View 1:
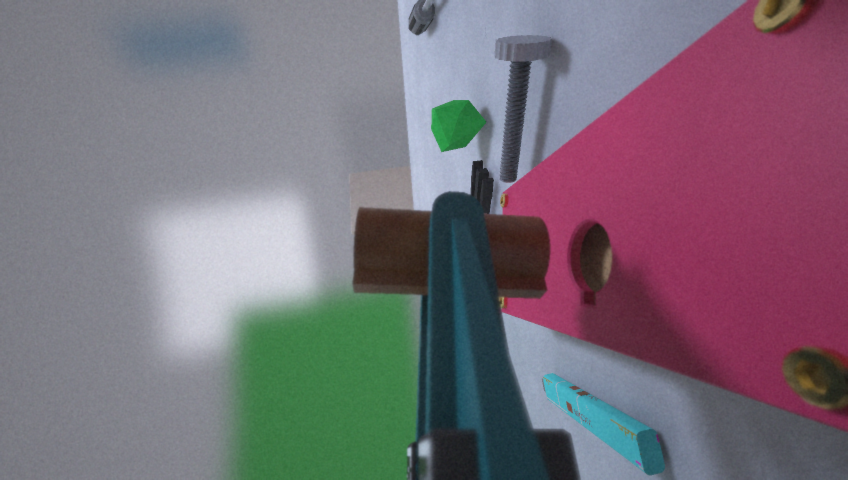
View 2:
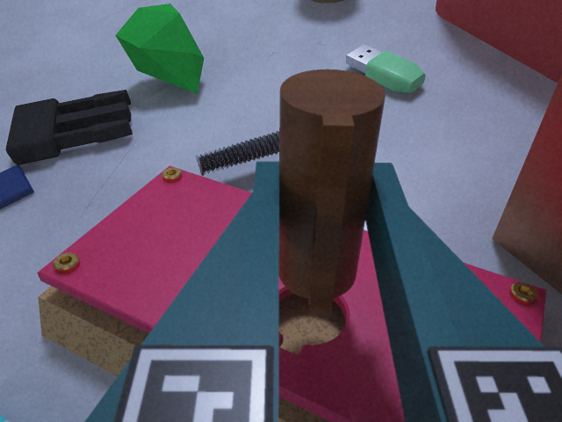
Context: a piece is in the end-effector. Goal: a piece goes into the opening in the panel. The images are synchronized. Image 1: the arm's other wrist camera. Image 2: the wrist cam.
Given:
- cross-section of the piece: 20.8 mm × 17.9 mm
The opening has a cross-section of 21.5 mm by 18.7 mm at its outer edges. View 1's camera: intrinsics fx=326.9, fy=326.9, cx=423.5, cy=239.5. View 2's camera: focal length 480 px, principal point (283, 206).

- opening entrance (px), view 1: (586, 257)
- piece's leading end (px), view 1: (534, 251)
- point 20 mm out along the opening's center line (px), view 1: (511, 253)
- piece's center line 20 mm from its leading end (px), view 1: (456, 248)
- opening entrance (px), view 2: (309, 311)
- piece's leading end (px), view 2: (317, 269)
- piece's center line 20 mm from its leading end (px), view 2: (322, 201)
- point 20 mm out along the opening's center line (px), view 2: (313, 253)
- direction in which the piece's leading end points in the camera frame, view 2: [-0.02, 0.78, 0.63]
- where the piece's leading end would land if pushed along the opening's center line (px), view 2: (313, 310)
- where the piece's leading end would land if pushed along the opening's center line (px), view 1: (588, 254)
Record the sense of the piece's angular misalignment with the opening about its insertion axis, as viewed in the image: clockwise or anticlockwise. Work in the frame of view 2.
anticlockwise
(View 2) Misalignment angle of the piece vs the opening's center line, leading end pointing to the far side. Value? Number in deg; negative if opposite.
0.0
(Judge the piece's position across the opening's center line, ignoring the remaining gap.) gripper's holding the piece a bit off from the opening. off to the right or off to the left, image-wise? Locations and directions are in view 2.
to the right
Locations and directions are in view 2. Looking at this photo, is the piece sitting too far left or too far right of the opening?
It's sitting too far right.
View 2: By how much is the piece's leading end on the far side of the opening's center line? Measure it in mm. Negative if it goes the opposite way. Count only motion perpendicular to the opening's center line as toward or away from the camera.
0.4
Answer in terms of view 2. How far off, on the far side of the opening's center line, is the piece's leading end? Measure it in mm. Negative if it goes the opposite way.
0.4
